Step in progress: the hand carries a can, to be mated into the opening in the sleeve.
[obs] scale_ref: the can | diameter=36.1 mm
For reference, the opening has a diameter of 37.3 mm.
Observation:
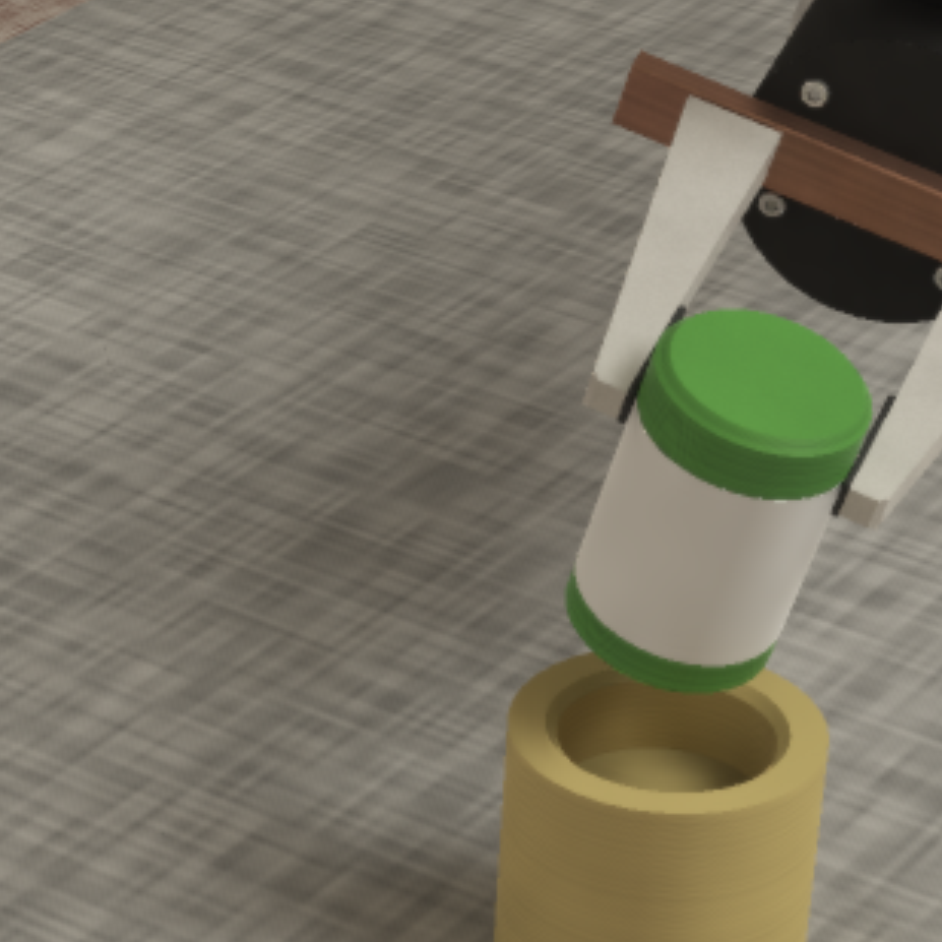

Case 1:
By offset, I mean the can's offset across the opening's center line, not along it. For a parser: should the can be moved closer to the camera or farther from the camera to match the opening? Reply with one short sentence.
It should be moved closer to the camera.

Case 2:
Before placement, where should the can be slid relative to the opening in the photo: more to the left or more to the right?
It should be slid more to the right.

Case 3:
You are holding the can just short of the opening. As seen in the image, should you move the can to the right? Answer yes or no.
Yes

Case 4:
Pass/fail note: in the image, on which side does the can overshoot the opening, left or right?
Left

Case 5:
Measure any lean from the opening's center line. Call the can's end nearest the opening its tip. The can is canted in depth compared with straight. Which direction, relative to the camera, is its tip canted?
Away from the camera

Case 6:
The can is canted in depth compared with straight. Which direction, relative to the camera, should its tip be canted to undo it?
Toward the camera

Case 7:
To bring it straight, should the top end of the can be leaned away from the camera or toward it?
Lean it 10 degrees away from the camera.

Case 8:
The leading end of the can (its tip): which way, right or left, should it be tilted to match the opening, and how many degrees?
Right, 13°

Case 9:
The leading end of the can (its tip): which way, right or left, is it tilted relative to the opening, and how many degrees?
Left, 13°

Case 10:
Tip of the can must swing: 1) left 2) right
2
